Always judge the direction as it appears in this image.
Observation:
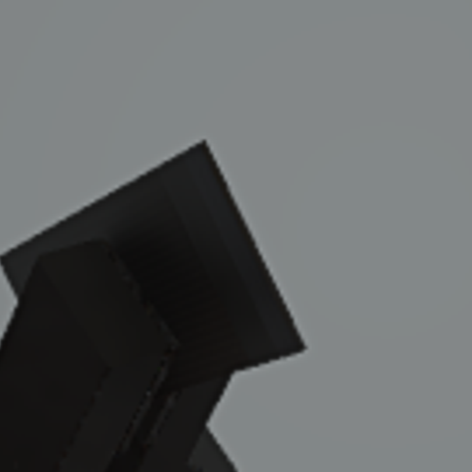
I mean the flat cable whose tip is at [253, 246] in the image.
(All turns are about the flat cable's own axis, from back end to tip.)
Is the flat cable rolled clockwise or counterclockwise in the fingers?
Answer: counterclockwise
